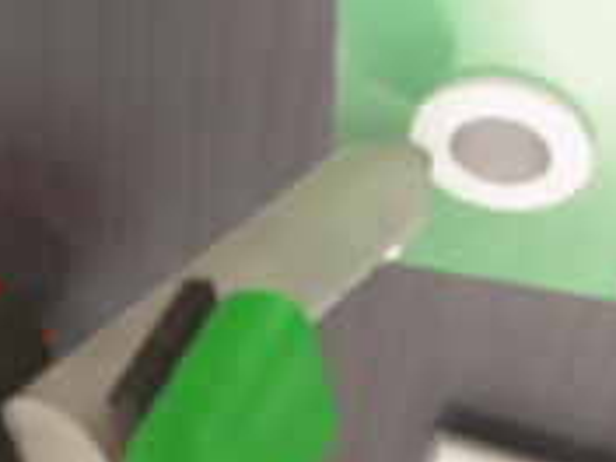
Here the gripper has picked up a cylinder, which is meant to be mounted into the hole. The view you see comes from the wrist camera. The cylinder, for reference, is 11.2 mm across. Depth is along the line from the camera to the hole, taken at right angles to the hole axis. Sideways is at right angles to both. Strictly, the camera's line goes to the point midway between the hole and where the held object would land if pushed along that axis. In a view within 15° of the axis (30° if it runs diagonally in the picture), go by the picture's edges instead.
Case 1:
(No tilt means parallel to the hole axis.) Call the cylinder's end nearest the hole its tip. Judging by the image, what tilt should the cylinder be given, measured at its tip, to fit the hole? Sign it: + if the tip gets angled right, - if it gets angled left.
-24°

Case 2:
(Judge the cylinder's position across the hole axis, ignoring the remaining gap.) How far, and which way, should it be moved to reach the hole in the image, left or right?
8.1 mm right

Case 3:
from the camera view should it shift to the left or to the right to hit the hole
to the right

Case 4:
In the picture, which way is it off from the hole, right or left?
left

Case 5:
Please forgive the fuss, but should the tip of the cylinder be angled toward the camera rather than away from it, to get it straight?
Yes
